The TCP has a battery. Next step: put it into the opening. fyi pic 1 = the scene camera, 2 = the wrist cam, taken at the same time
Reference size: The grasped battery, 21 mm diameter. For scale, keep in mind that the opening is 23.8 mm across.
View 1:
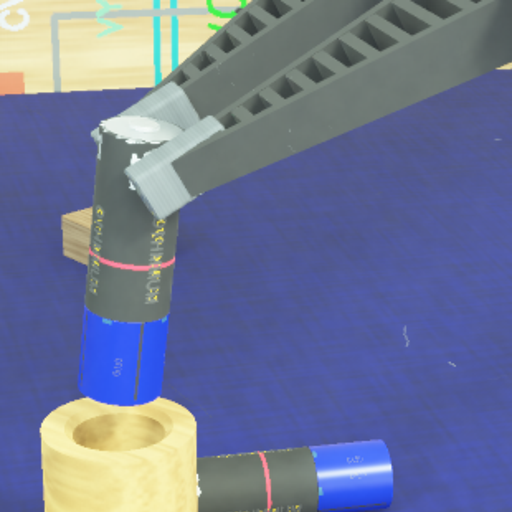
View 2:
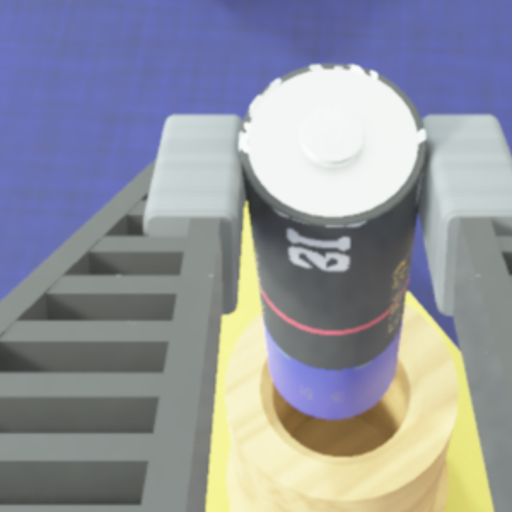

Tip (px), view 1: (119,389)
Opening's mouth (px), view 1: (119,426)
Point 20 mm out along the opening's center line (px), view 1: (116,356)
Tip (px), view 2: (332,356)
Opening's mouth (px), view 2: (341,385)
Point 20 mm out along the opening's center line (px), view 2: (344,331)
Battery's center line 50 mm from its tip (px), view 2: (332,219)
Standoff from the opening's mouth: 11.5 mm
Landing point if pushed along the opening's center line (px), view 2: (331,386)
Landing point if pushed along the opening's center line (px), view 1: (121,429)
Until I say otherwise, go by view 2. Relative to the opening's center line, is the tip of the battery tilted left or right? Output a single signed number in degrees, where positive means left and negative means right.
-0.6
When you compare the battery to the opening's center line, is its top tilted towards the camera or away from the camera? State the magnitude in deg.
Towards, 6.3°
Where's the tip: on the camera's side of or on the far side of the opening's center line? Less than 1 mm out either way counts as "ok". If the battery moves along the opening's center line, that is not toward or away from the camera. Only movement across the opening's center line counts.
ok
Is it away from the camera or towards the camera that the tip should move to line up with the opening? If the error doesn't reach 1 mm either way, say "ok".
ok
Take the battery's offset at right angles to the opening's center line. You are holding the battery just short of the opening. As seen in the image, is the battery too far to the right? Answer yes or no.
No
